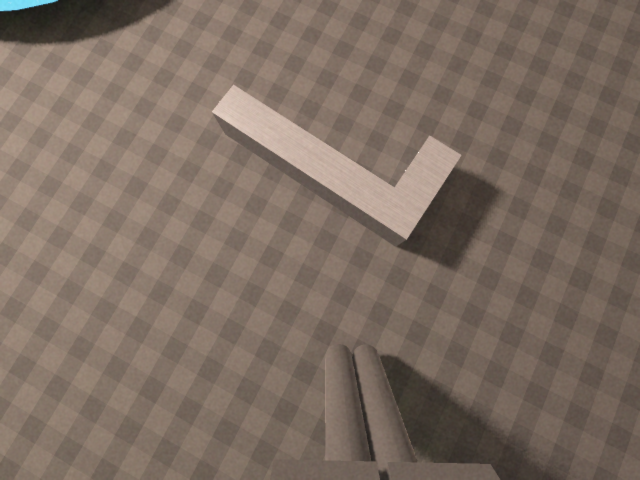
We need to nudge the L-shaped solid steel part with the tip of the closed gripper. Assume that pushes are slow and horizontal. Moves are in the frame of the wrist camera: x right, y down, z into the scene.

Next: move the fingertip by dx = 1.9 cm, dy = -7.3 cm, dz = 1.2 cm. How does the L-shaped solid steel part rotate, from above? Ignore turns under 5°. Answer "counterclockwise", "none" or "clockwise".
counterclockwise
